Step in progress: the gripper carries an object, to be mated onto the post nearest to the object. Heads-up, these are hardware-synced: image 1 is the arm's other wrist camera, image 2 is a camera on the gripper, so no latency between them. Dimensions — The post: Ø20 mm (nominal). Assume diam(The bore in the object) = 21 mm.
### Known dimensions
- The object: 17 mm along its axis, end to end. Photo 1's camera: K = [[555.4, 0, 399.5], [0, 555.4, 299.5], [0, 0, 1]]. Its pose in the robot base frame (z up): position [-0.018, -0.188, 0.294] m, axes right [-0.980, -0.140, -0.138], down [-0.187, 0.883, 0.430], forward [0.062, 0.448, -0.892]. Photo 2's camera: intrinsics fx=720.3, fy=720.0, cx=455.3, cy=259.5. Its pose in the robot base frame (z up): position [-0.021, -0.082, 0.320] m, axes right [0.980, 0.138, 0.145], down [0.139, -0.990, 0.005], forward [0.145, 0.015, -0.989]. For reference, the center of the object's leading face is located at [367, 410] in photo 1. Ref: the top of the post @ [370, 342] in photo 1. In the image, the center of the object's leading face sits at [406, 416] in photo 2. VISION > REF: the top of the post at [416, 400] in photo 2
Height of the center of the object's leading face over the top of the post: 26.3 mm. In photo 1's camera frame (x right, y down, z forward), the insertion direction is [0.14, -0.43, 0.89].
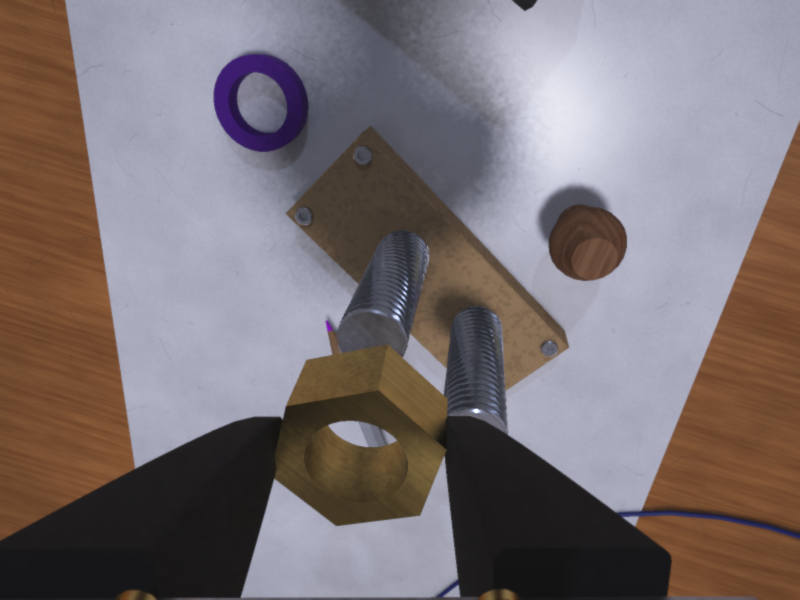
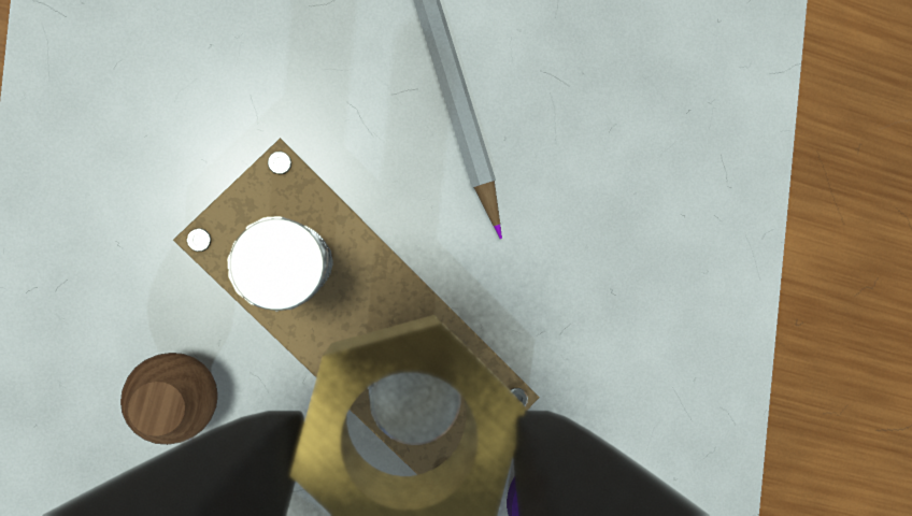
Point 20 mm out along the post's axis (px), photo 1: [354, 384]
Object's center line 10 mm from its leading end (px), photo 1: [360, 440]
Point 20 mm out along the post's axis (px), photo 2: [426, 422]
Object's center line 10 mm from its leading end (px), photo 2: [408, 430]
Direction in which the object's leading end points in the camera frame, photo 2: [-0.09, 0.00, 1.00]
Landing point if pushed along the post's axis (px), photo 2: [397, 389]
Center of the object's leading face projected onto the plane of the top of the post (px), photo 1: [386, 351]
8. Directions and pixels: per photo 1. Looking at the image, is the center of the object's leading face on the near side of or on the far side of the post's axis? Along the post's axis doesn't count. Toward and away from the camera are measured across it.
Far side
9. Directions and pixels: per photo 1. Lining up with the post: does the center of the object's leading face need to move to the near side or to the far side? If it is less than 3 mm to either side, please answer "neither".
neither
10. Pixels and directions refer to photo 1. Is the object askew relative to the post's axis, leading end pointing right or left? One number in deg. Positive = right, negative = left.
-3
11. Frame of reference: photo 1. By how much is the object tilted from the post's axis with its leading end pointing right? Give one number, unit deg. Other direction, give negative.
-3
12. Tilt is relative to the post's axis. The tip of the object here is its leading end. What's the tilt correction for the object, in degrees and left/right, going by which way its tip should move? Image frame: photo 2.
3° left
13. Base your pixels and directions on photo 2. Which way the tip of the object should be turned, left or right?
It should be turned to the left.
